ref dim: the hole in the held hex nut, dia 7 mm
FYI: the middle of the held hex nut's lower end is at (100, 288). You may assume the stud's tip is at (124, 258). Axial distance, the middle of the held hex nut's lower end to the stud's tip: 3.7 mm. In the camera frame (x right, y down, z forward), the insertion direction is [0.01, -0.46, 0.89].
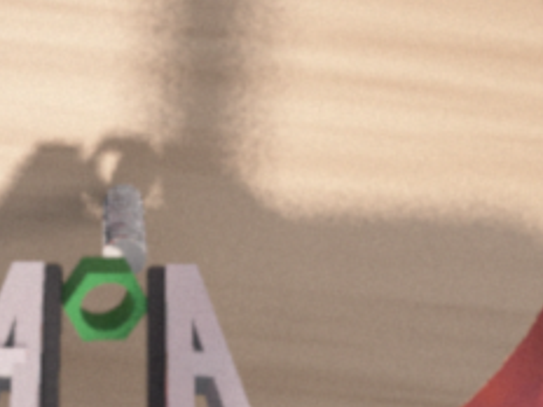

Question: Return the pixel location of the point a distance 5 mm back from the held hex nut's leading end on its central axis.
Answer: (107, 307)
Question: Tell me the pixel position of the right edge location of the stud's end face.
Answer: (146, 258)
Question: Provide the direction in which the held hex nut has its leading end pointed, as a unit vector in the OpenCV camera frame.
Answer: [-0.18, -0.47, 0.87]
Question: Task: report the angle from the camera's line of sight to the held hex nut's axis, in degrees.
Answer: 29.6
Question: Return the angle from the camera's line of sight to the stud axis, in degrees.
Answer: 25.4
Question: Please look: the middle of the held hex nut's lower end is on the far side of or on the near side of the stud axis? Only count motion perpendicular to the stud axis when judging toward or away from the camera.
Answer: Far side
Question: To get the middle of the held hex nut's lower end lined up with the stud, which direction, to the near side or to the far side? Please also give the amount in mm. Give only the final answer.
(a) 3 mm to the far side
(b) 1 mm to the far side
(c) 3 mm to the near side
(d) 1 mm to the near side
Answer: c
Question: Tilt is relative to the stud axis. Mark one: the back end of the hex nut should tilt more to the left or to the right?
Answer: left
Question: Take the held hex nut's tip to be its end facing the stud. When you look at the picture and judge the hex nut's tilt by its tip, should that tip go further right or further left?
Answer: The tip should go further right.
